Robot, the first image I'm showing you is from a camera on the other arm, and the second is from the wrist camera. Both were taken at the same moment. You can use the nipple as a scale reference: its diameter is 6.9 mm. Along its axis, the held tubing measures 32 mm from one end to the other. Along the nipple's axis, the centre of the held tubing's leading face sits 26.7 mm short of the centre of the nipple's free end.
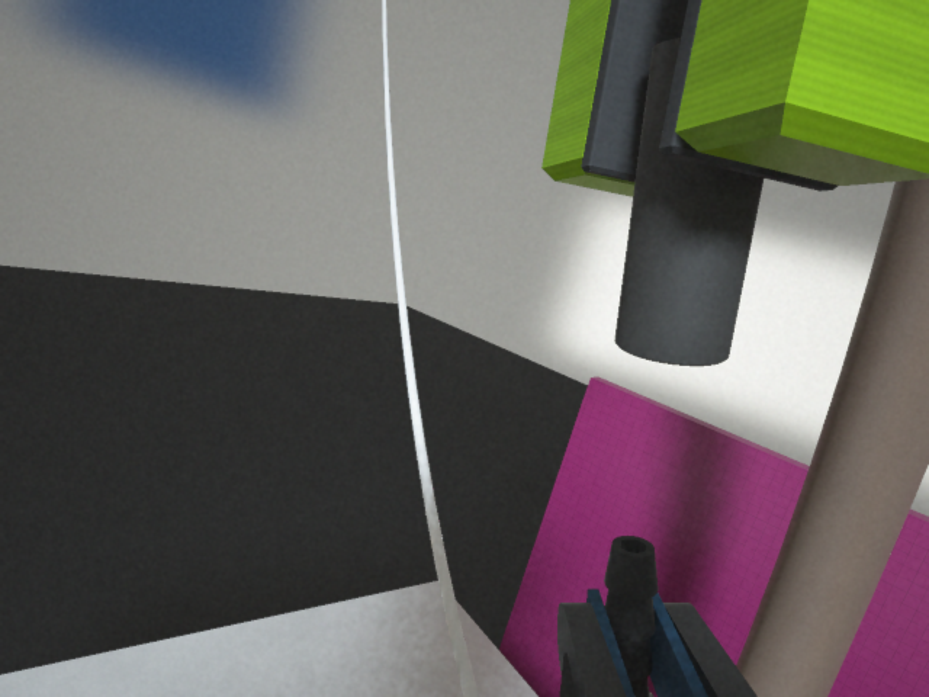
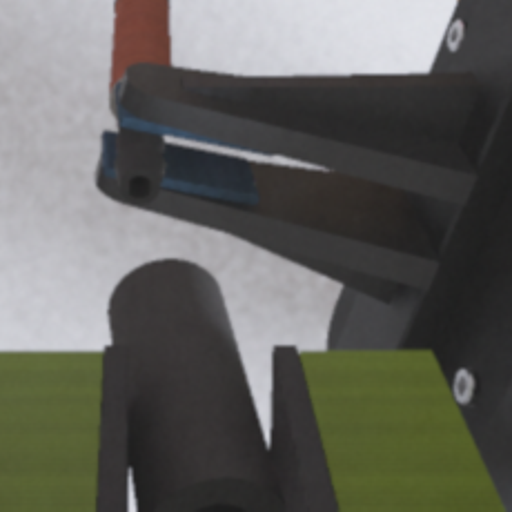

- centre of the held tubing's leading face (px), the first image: [669, 349]
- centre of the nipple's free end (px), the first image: [633, 545]
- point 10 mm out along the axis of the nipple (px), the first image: [637, 474]
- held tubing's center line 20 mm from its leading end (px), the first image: [698, 172]
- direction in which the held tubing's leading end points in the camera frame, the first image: [-0.05, 0.95, 0.30]
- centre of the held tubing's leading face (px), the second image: [165, 306]
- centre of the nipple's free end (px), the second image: [139, 187]
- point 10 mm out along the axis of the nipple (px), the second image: [139, 230]
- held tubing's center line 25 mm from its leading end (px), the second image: [202, 476]
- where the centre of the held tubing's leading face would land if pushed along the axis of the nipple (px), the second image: [162, 178]
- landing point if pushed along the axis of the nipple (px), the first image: [655, 556]
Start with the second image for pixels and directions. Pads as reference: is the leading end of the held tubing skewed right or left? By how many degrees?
left, 6°
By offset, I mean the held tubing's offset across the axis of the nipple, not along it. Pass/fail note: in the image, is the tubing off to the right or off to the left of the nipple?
Off to the right
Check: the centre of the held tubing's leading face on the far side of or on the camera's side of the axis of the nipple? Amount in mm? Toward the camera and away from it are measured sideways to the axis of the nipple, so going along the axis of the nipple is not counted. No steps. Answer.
camera's side, 1 mm
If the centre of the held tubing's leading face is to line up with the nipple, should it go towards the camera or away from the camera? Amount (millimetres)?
away, 1 mm
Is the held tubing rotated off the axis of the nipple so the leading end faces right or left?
left
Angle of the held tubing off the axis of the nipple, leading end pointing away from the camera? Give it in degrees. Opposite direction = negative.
1
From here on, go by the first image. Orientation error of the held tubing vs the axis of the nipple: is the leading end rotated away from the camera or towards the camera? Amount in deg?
away, 5°
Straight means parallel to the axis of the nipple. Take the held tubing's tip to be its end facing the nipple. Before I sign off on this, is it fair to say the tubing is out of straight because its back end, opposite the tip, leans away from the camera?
No
